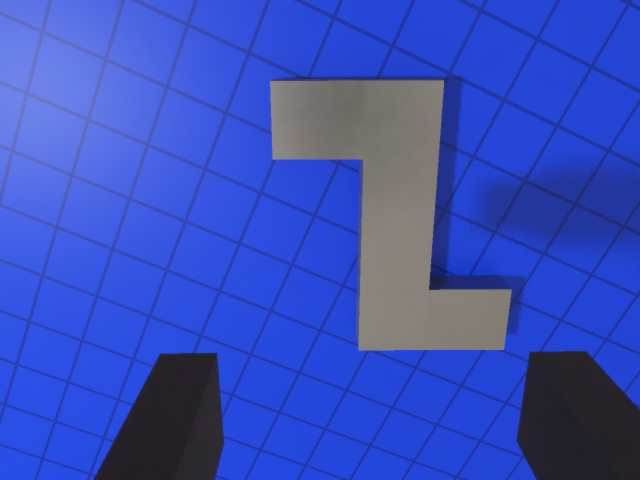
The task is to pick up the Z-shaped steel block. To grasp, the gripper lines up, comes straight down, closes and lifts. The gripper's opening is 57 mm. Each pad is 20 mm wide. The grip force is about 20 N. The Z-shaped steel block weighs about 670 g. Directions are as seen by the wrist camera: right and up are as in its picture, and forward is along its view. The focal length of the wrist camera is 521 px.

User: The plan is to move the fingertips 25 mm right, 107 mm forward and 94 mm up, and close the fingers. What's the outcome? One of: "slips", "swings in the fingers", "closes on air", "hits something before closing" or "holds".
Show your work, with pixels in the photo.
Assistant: Open fingertips: (335, 76) and (479, 76)
Their height above the table: 3 mm
Way in: a finger hits the Z-shaped steel block at (332, 101).
Answer: hits something before closing

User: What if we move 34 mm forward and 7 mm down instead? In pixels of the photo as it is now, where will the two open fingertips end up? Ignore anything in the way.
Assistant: (247, 382) and (469, 381)
